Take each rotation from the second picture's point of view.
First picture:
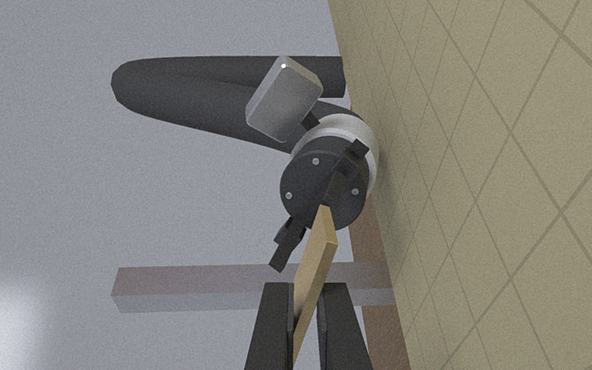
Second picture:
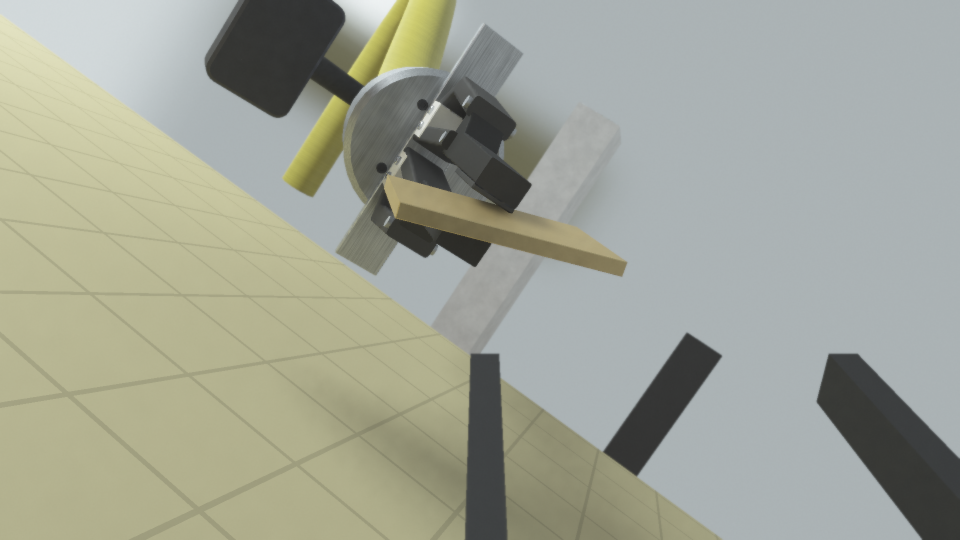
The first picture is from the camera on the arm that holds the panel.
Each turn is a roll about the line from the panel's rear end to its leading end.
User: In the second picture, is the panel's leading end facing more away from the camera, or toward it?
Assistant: Toward
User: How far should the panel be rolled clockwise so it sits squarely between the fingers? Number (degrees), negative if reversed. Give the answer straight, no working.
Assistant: 17
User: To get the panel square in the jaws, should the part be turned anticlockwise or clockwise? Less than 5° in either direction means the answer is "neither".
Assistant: Clockwise
